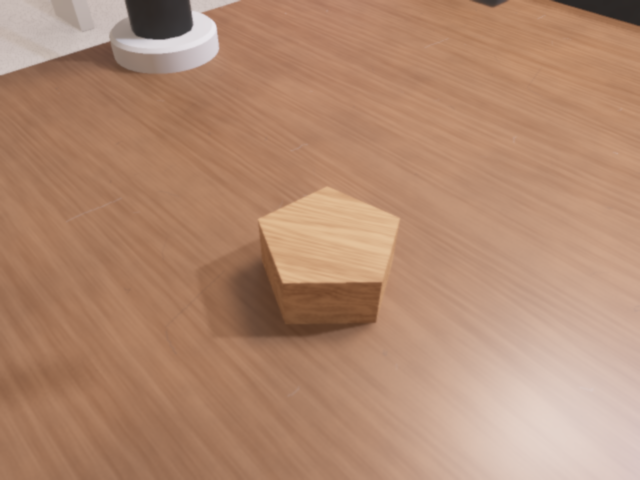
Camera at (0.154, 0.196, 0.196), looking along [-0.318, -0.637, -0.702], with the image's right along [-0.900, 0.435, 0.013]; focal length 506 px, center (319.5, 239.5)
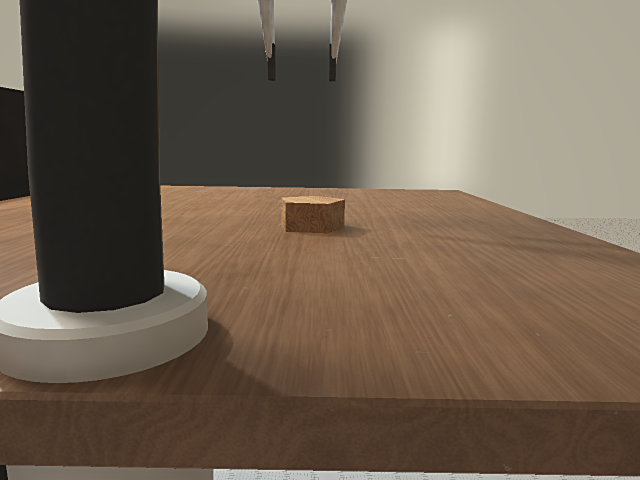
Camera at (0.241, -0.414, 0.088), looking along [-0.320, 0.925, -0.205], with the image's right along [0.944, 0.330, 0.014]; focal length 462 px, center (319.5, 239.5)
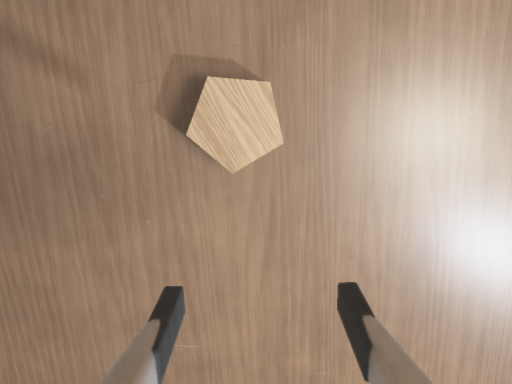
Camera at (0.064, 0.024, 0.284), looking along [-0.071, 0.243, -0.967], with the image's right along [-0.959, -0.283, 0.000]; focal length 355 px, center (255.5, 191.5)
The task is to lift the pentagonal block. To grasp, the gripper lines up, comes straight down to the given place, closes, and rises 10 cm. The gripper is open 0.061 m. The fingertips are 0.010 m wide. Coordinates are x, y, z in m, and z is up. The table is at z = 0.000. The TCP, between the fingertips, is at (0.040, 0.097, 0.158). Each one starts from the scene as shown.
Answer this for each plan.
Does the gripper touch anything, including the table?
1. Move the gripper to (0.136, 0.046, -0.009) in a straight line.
Yes
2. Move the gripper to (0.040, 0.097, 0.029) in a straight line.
No
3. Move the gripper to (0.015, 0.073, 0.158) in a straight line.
No
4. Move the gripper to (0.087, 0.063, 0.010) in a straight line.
Yes
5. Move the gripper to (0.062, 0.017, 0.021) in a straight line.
Yes
